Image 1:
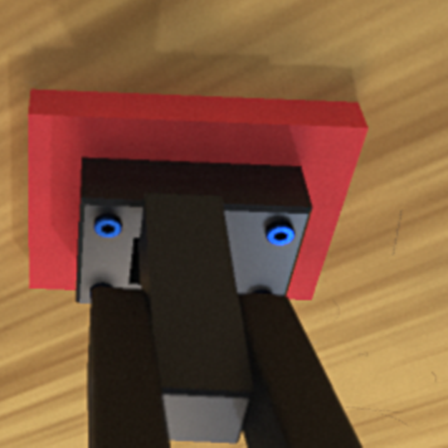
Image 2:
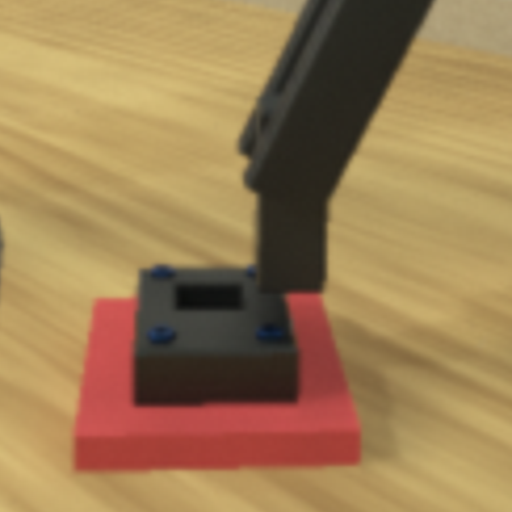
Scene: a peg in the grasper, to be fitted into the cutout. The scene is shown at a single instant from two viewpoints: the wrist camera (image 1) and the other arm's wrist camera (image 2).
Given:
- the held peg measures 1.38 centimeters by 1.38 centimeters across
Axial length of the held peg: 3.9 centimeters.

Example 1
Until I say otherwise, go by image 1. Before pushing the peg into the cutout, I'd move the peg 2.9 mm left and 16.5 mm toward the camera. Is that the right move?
Not yet. That move goes the wrong way. Shift the peg 2.9 mm left and 16.5 mm away from the camera. Then guide it straight in.
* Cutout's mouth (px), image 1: x=167, y=262
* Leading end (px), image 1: x=178, y=217
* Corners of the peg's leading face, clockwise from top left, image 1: x=148, y=193, x=217, y=196, x=208, y=241, x=142, y=238
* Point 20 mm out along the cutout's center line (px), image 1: x=174, y=352
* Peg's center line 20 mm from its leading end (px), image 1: x=188, y=310
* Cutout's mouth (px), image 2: x=209, y=296
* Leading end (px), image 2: x=289, y=282
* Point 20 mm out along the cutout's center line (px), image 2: x=209, y=206
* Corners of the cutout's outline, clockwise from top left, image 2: x=173, y=284, x=242, y=283, x=246, y=310, x=173, y=311
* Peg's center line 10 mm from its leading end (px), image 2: x=290, y=237
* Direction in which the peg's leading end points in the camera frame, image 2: [-0.02, 0.94, 0.35]
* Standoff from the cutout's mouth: 3.1 mm
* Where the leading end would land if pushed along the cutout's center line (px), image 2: x=288, y=296
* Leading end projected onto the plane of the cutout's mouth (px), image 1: x=177, y=205
